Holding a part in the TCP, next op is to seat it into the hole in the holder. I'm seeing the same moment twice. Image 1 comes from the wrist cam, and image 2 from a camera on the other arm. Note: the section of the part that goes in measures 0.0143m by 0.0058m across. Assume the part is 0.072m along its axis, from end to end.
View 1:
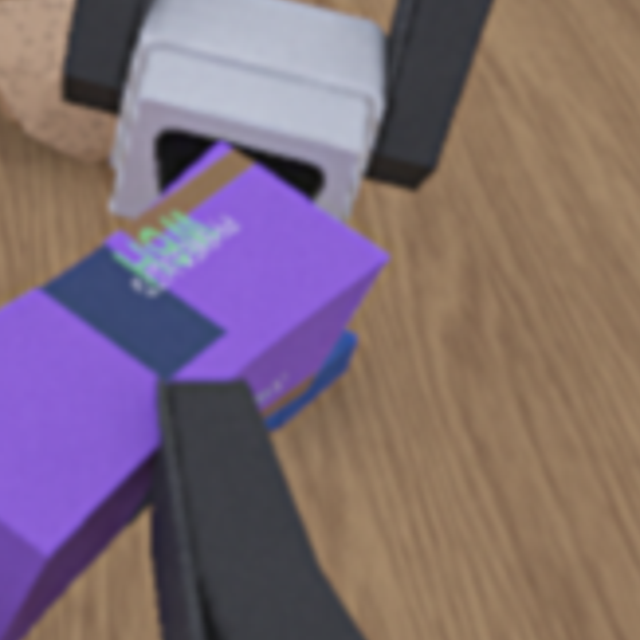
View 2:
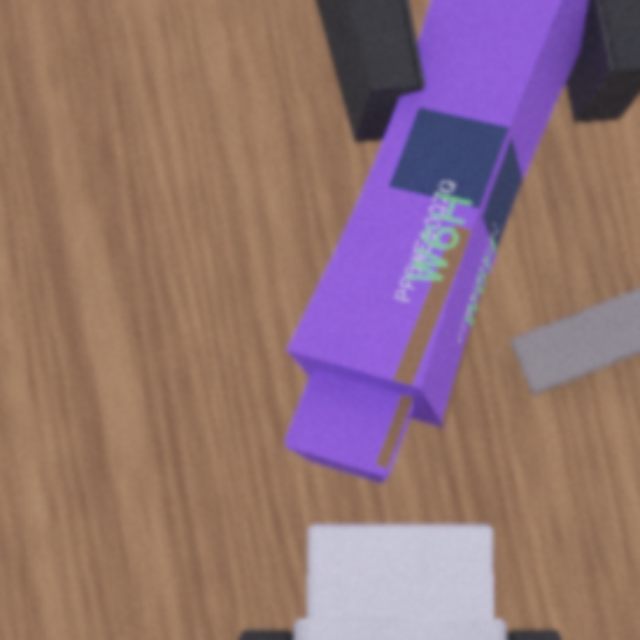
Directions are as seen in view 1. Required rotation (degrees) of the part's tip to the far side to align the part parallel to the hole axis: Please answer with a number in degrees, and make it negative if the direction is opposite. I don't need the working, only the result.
-4
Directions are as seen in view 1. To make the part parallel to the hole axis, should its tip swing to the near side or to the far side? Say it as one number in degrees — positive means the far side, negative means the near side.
-4
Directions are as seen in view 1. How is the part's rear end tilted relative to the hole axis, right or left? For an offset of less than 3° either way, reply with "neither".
left
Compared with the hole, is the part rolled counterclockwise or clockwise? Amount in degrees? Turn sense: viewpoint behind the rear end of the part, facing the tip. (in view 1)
clockwise, 13°
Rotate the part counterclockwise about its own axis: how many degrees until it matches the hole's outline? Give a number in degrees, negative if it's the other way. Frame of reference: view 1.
13
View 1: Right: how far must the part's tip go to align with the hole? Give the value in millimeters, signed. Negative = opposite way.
-7.7
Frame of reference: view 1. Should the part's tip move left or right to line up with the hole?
left
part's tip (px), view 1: [308, 232]
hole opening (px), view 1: [233, 183]
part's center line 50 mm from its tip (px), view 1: [53, 432]
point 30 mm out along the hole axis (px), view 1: [202, 333]
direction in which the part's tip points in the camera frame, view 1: [0.51, -0.30, 0.81]
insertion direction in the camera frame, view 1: [0.20, -0.44, 0.87]
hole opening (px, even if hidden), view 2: [400, 535]
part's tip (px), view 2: [339, 466]
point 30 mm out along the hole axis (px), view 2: [400, 308]
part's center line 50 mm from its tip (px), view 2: [473, 113]
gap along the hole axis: 8.6 mm
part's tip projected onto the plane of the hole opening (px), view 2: [339, 533]
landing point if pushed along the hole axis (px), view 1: [313, 192]
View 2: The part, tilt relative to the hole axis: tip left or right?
left
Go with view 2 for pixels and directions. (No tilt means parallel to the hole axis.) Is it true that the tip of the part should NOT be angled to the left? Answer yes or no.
yes
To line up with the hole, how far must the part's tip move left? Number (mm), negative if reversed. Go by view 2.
-7.6
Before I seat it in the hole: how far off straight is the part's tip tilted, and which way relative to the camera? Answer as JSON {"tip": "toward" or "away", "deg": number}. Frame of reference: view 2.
{"tip": "away", "deg": 3}
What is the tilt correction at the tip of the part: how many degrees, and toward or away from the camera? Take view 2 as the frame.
3° toward the camera
